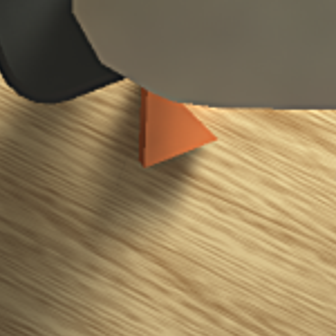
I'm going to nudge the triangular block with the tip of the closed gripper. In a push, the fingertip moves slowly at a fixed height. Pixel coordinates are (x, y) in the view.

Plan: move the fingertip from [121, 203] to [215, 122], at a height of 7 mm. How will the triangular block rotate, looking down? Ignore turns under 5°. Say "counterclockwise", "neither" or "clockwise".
counterclockwise
